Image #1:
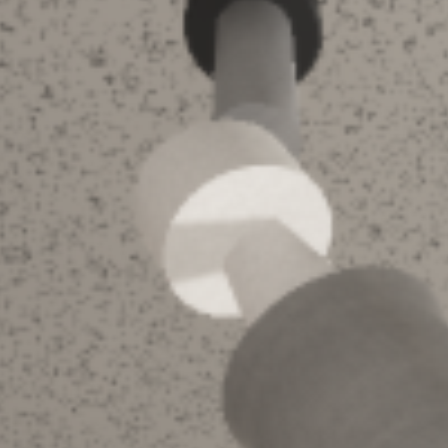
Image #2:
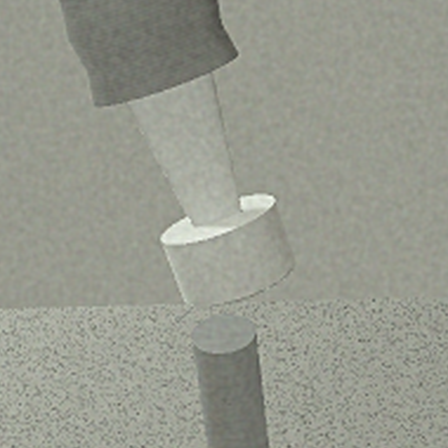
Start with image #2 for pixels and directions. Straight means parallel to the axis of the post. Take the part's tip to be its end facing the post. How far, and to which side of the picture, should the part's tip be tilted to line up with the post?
13° to the left
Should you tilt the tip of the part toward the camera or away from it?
away
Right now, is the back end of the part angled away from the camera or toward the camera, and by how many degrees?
Away from the camera, 17 degrees
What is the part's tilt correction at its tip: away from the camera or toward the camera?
The tip needs 17° away from the camera.
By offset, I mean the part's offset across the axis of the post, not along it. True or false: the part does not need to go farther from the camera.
False
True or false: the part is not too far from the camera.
True
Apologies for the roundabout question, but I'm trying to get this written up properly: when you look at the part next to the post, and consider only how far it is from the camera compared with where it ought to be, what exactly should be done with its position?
Move it farther from the camera
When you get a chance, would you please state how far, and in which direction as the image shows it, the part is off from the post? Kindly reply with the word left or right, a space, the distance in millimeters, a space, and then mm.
right 3 mm
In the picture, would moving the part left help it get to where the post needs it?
Yes
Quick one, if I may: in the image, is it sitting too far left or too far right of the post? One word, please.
right
